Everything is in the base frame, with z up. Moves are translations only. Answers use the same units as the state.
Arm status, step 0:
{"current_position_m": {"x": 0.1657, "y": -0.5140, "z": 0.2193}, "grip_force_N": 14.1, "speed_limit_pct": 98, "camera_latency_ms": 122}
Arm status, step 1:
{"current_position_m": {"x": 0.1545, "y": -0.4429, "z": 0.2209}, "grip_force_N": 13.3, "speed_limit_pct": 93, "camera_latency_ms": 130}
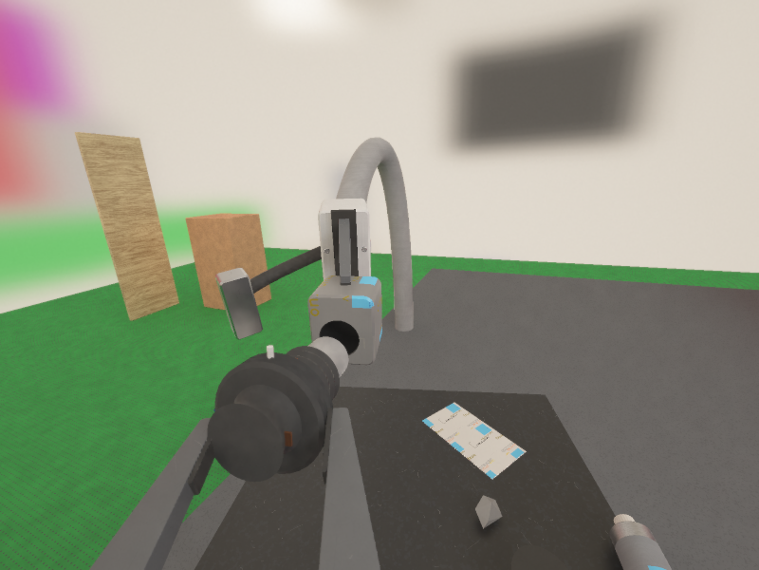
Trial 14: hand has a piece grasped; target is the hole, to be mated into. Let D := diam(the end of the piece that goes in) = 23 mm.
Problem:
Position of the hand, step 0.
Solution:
{"x": 0.1657, "y": -0.5140, "z": 0.2193}
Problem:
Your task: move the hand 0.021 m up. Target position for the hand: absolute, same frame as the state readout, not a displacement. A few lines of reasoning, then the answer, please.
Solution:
Now at {"x": 0.1545, "y": -0.4429, "z": 0.2209}
Move by {"x": 0.0000, "y": 0.0000, "z": 0.0210}
x: 0.1545 + 0.0000 = 0.1545
y: -0.4429 + 0.0000 = -0.4429
z: 0.2209 + 0.0210 = 0.2419
Final answer: {"x": 0.1545, "y": -0.4429, "z": 0.2419}
